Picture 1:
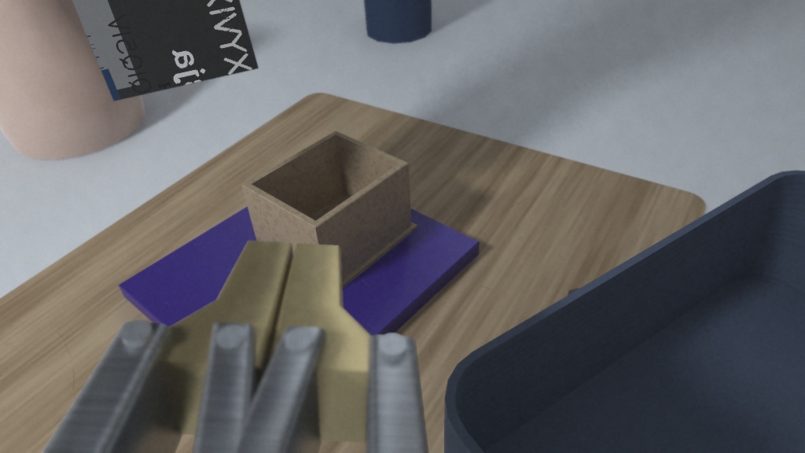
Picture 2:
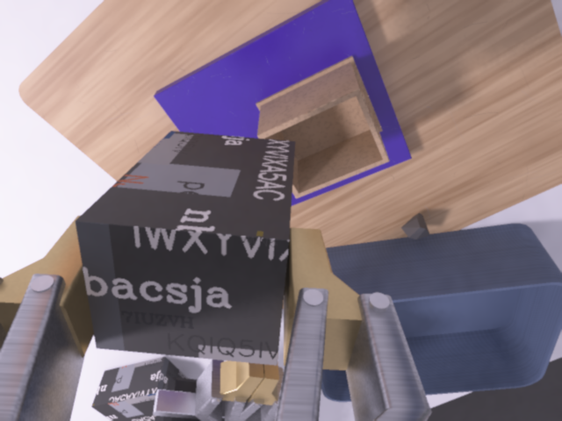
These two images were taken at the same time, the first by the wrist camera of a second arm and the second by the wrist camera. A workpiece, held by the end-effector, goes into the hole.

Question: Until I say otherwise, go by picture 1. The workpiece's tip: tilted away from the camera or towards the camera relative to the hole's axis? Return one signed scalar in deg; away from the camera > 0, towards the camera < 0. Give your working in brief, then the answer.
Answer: If it were straight, the workpiece would be seen about 67° from end-on
It's seen about 80° from end-on
Its tail end leans 80 - 67 = 13° away from the camera, so its tip points towards the camera
So: -13
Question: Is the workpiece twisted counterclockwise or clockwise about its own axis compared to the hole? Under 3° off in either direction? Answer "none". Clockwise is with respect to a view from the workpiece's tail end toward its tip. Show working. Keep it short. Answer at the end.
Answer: Across its tip, its midline runs from (121, 88) to (254, 58)
Matched to the hole, that would run from (127, 94) to (243, 55)
So it's rolled about 31° clockwise
So: Clockwise
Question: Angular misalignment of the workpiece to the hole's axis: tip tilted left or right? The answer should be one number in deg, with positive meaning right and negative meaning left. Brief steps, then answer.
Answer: Tip at (189, 73)
20 mm back along its center line: (170, 17)
If it were straight, that would be at (173, 19)
The difference has a component of 3.6 px left
At about 2.99 px/mm, that's 3.6 / 2.99 = 1.2 mm
Its tail end leans asin(1.2 / 20) = 3° that way, so its tip points right
So: 3
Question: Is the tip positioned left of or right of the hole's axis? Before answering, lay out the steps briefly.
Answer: Tip at (189, 73), hole at (326, 173)
Gap along the axis ≈ 49.2 mm
Pushed straight in, it lands at (221, 181)
Its miss has a component of 104.2 px left
Scale that way ≈ 2.4 px/mm
Offset = 104.2 / 2.4 = 43.4 mm
So: Left
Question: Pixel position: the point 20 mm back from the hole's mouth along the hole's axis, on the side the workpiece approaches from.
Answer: (320, 132)
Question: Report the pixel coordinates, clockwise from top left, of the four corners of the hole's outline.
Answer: (251, 184), (335, 134), (399, 163), (315, 220)
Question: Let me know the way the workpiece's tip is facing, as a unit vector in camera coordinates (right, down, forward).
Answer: [0.16, 0.86, 0.48]
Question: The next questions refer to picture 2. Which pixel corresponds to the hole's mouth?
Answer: (324, 149)
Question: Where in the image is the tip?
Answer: (232, 182)
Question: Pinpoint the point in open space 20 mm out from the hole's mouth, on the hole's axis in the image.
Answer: (327, 170)
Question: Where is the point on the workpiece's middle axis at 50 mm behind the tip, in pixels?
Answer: (206, 245)
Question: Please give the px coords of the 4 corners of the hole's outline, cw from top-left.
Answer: (264, 138), (355, 96), (383, 159), (298, 193)
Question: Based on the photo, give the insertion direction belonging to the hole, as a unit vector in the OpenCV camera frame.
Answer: [0.01, -0.63, 0.78]
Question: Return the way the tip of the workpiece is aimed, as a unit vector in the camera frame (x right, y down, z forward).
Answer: [0.05, -0.44, 0.90]
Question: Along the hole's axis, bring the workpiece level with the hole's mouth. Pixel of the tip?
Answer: (242, 125)
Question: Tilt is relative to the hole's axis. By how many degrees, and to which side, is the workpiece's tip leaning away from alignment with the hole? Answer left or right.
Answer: 2 degrees, right
